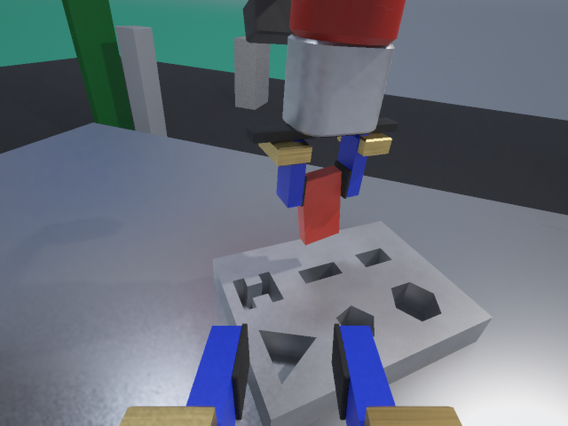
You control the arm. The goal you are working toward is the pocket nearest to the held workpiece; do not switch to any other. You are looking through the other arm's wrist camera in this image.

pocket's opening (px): [320, 272]
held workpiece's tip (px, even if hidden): [319, 235]
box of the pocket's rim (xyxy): [297, 261, 342, 283]
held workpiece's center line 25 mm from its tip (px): [319, 209]
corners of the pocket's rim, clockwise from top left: [297, 271], [333, 261], [342, 273], [305, 283]
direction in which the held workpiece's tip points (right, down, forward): [0.06, 0.79, 0.60]
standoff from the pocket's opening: 28.3 mm
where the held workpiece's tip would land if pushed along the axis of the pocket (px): [314, 263]
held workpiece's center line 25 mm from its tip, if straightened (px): [323, 207]
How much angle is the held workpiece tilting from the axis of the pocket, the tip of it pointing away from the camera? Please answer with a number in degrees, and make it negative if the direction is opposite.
6
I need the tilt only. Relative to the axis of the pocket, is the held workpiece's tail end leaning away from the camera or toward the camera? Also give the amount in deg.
6° toward
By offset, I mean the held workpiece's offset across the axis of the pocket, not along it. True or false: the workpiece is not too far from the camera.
False
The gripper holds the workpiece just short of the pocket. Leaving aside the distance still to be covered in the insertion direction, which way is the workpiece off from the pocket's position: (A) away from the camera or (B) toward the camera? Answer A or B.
A
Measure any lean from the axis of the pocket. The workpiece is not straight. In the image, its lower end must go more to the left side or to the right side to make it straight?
left
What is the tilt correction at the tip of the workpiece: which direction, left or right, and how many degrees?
Left, 7°
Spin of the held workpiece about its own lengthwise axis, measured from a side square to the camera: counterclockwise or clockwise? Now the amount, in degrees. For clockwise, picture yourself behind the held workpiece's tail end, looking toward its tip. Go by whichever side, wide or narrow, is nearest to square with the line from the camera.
29° counterclockwise
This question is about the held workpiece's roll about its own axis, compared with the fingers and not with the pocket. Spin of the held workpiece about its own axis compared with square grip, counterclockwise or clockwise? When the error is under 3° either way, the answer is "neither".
neither
